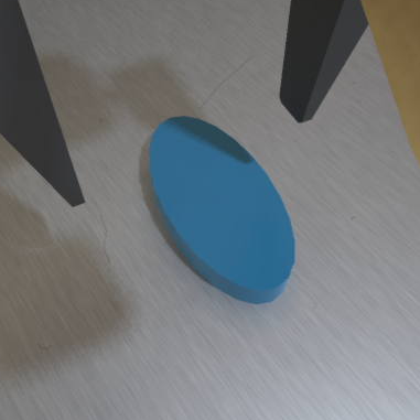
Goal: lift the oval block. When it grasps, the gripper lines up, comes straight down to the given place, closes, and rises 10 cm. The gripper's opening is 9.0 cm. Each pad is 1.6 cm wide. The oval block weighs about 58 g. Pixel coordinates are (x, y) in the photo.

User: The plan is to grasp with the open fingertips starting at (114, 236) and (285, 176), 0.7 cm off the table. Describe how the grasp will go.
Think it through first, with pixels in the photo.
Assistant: Way in: clear.
The fingers overlap it by 0.7 cm from their tips.
Width at the pads: 5.2 cm
Once gripped, the pads press on it head-on.
Weight: about 58 g
Center of mass: (216, 201), 0.1 cm horizontally from the middle of where it's gripped
The pads can hold that.
Answer: It's held firmly, and lifts cleanly.
